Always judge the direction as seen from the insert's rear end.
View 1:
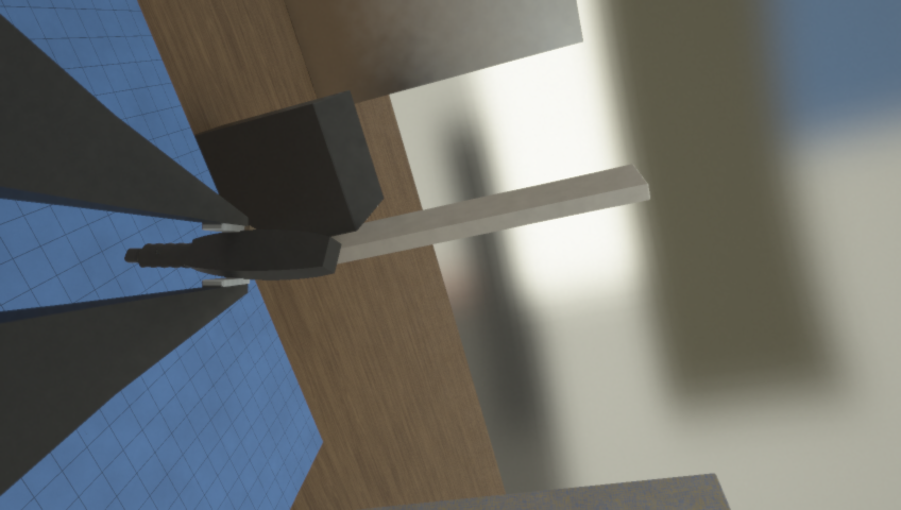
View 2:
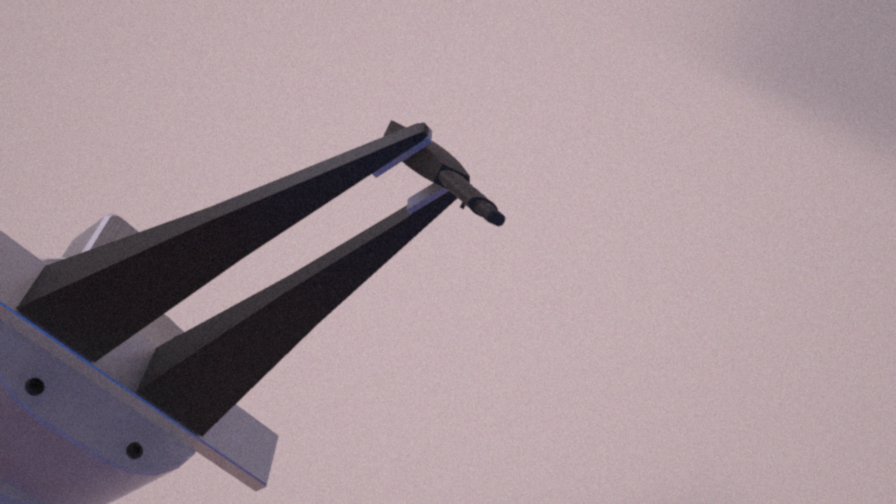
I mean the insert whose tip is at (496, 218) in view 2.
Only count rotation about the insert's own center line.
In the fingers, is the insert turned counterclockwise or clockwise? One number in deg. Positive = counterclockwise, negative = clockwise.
-21

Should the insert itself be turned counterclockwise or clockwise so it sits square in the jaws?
counterclockwise
